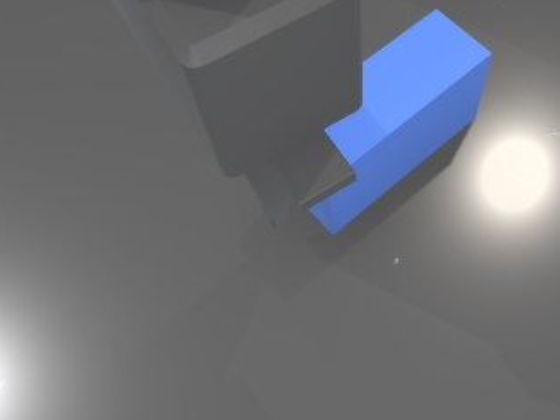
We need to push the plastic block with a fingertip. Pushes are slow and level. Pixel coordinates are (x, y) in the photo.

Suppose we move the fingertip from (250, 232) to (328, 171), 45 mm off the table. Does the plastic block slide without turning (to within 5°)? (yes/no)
yes
